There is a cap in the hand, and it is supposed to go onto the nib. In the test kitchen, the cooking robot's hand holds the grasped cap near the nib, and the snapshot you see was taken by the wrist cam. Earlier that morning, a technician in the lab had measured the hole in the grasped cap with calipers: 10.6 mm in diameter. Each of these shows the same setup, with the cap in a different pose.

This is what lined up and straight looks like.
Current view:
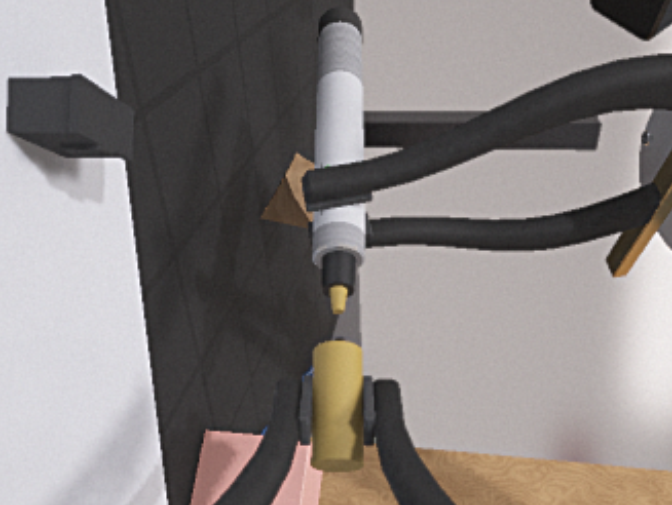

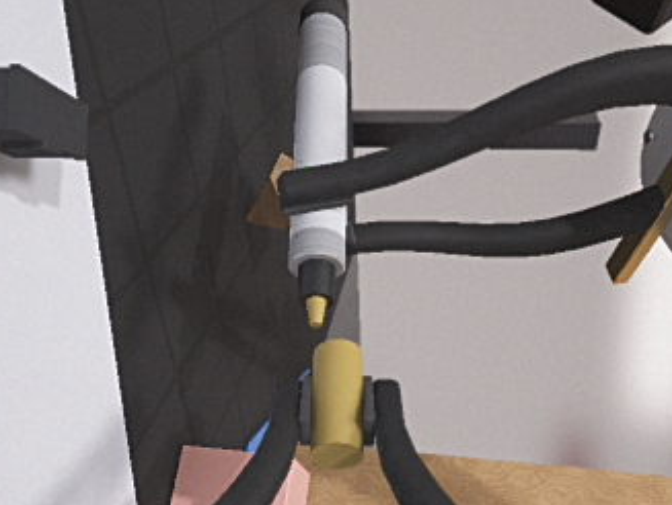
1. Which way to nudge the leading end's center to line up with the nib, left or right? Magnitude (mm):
left, 6 mm
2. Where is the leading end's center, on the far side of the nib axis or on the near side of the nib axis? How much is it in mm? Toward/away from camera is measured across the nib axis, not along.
far side, 12 mm
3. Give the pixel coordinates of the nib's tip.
(315, 324)
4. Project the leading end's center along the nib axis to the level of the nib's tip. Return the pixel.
(338, 346)
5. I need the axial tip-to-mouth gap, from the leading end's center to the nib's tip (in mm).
2 mm

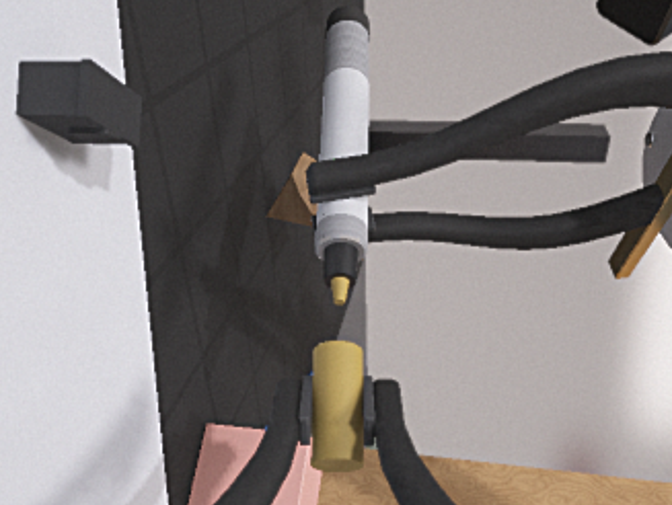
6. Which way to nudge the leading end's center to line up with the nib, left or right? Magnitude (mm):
0 mm
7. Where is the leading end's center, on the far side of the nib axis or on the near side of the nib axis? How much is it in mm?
0 mm
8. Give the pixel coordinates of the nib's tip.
(339, 302)
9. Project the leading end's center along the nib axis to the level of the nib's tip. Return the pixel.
(339, 302)
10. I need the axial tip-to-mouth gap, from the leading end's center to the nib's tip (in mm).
14 mm

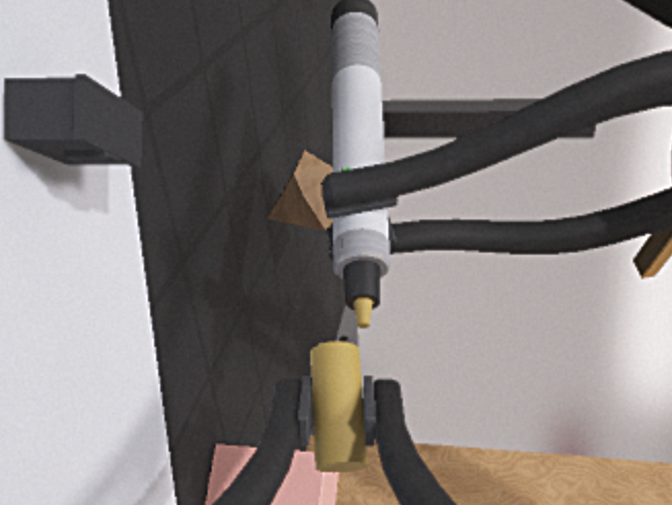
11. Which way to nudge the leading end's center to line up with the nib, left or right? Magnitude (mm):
right, 7 mm
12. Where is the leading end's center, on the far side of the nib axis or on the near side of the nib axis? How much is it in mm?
far side, 8 mm
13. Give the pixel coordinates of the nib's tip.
(363, 325)
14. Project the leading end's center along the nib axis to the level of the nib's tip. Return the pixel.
(334, 339)
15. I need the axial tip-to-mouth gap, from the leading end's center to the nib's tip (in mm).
3 mm

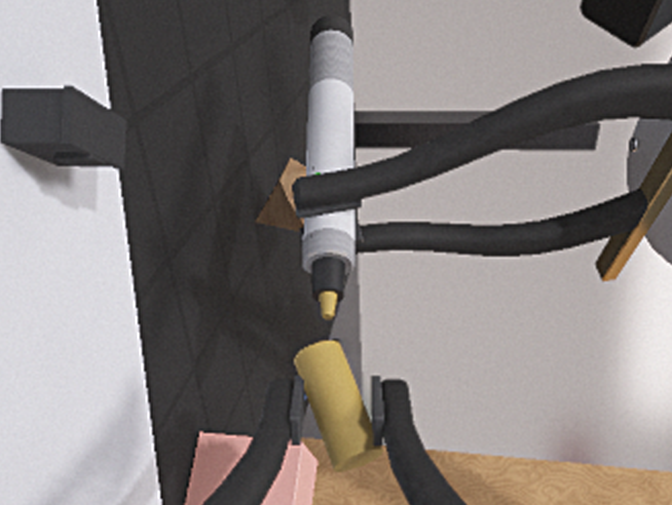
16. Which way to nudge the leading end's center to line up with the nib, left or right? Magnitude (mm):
right, 3 mm
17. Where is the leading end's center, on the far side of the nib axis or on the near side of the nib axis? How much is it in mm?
near side, 3 mm
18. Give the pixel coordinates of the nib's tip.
(327, 316)
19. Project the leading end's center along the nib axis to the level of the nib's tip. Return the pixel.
(318, 311)
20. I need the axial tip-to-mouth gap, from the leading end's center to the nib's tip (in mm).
12 mm

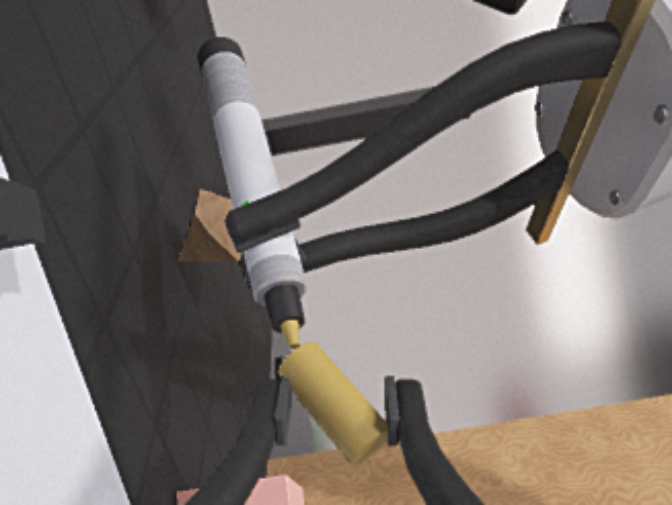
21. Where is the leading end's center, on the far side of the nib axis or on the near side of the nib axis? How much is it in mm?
0 mm
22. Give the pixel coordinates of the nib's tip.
(294, 346)
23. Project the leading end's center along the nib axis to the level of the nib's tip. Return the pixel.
(295, 347)
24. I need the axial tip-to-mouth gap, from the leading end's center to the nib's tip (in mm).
3 mm

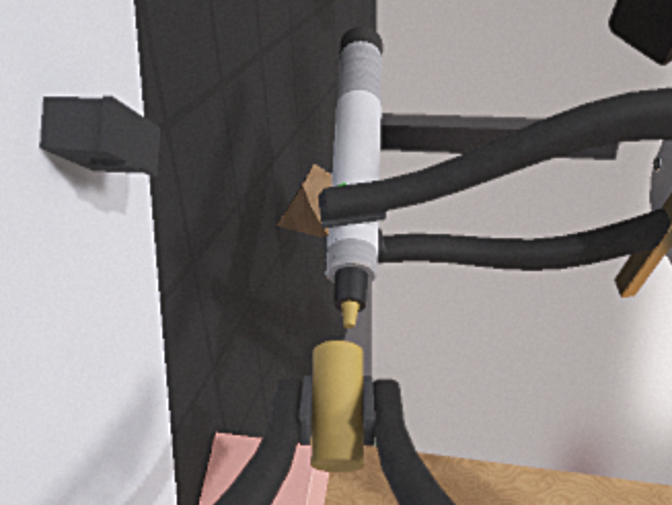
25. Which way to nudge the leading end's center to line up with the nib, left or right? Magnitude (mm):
right, 3 mm
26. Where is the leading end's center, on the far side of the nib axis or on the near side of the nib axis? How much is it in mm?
near side, 6 mm
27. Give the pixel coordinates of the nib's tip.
(349, 326)
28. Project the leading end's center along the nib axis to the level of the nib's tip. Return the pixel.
(339, 314)
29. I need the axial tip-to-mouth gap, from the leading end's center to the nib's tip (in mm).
11 mm

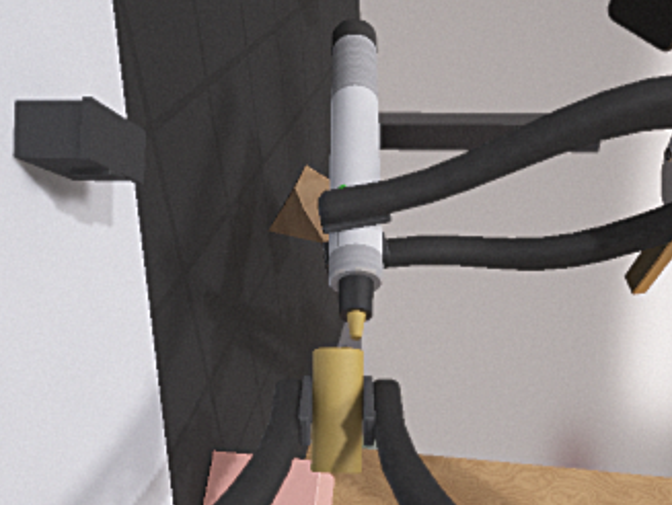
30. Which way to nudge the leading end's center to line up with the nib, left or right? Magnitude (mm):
right, 4 mm
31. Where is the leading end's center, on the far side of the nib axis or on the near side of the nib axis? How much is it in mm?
near side, 1 mm
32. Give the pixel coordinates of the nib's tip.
(356, 337)
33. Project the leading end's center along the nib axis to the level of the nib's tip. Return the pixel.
(338, 336)
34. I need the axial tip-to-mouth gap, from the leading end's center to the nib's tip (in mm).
4 mm
